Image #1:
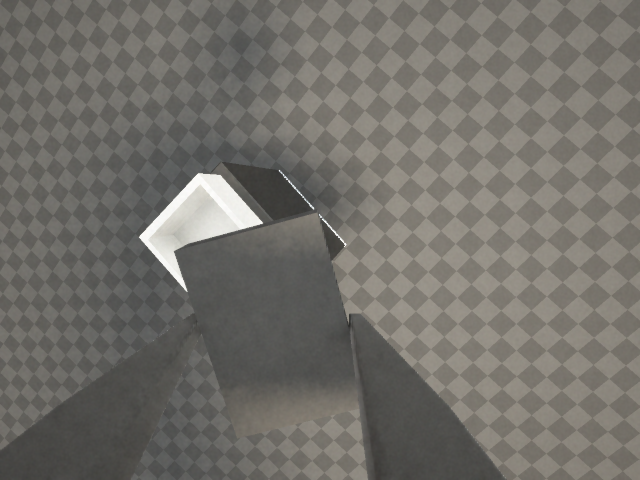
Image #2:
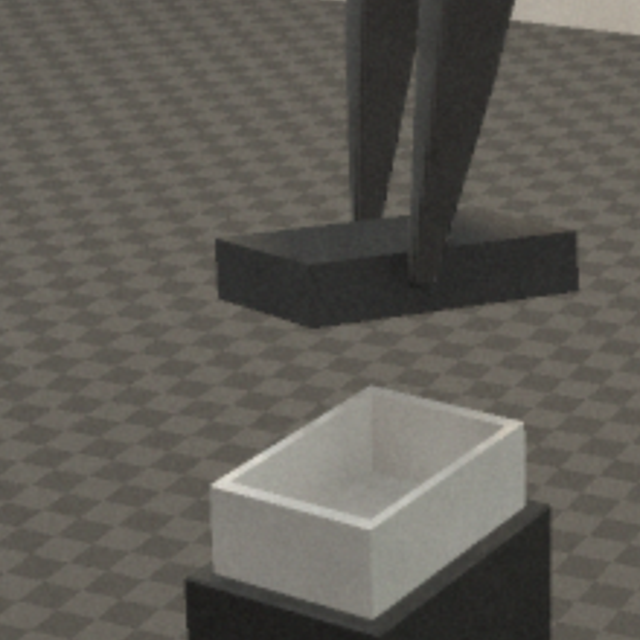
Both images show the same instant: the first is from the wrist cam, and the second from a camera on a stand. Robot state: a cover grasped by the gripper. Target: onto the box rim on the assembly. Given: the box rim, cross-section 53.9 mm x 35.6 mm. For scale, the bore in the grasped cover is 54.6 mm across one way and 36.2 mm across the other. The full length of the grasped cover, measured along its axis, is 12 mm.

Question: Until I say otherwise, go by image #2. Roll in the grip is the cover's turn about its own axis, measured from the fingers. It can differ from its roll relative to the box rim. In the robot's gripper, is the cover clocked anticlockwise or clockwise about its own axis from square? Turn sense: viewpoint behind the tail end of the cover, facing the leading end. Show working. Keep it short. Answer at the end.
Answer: Across its leading end, its midline runs from x=262, y=313 to x=524, y=278
Square in the fingers, that would run from x=250, y=307 to x=540, y=283
So it's rolled about 15° anticlockwise
Answer: Anticlockwise

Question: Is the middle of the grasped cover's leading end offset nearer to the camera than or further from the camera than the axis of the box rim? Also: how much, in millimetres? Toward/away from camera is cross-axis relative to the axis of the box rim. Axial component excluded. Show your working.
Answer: Image #2: leading end at x=397, y=295, box rim at x=370, y=453
Image #1: leading end at x=279, y=315, box rim at x=214, y=259
Let g be the gap along the axis, d the offset away from image #2's camera, and s the offset to the right in image #2
s ≈ 5.8 mm
In image #2 it looks 31.0 mm out along the axis: 0.91 g + 0.42 d = 31.0
In image #1 it looks -11.7 mm out along the axis: 0.48 g - 0.71 d + 0.51 s = -11.7
Solving: g = 18.7 mm, d = 33.3 mm
Answer: Further, 33.3 mm

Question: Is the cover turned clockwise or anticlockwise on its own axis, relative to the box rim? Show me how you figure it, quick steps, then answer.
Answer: Across its leading end, its midline runs from x=262, y=313 to x=524, y=278
Matched to the box rim, that would run from x=311, y=322 to x=475, y=271
So it's rolled about 28° clockwise
Answer: Clockwise

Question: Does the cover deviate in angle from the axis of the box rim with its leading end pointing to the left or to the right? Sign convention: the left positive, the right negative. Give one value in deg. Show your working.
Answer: Leading end at x=397, y=295
10 mm back along its center line: x=395, y=245
If it were straight, that would be at x=396, y=248
The difference has a component of 0.9 px to the left
At about 5.08 px/mm, that's 0.9 / 5.08 = 0.2 mm
Its tail end leans asin(0.2 / 10) = 1° that way, so its leading end points to the right
Answer: -1

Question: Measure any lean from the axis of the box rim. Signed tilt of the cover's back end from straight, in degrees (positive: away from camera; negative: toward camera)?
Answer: +11°

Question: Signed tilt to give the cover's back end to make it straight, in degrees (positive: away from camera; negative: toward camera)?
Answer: -11°
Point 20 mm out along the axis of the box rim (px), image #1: x=186, y=270
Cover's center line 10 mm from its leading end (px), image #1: x=276, y=328
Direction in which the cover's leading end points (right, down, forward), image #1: [0.00, -0.16, 0.99]
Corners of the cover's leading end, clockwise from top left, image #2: x=217, y=298, x=473, y=265, x=578, y=291, x=311, y=329
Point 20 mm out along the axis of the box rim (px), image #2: x=368, y=355
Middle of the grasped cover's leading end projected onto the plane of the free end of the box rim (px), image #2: x=398, y=382
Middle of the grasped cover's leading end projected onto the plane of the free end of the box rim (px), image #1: x=294, y=298
